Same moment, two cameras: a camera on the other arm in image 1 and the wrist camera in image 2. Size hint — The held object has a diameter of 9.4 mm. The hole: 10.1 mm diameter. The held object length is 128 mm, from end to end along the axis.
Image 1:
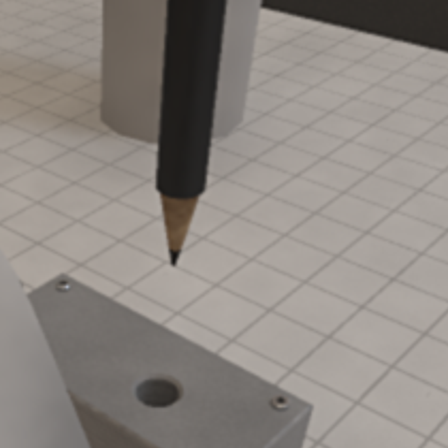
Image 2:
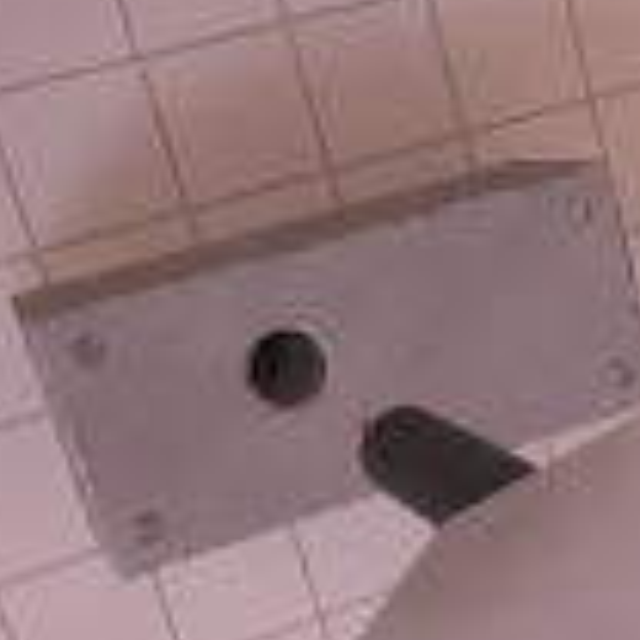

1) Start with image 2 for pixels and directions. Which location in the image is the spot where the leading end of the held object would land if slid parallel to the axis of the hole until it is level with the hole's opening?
(300, 388)
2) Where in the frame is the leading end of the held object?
(363, 425)
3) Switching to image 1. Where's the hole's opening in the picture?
(157, 390)
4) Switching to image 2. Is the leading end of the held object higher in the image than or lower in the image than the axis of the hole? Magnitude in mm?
lower, 2.7 mm
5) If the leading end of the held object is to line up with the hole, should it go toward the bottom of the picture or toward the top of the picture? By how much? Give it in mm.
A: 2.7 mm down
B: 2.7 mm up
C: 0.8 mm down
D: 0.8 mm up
B
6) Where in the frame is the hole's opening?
(288, 368)
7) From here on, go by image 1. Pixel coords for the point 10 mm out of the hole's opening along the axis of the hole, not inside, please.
(160, 356)
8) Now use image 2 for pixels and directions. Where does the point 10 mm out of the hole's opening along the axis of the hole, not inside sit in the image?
(306, 378)
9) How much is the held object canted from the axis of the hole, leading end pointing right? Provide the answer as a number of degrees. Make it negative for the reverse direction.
0.0
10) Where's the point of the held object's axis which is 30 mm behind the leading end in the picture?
(443, 473)
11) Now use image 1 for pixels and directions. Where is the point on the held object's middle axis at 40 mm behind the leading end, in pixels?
(191, 57)
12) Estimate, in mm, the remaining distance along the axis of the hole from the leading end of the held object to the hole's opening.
31.5 mm
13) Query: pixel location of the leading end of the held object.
(173, 265)
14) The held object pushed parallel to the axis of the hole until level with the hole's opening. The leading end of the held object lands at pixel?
(163, 382)
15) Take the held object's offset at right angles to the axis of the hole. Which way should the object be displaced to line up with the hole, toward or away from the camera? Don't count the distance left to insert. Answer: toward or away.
toward
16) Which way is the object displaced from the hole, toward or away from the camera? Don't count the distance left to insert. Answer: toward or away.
away
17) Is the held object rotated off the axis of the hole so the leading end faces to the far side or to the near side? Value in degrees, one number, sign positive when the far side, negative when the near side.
0.0
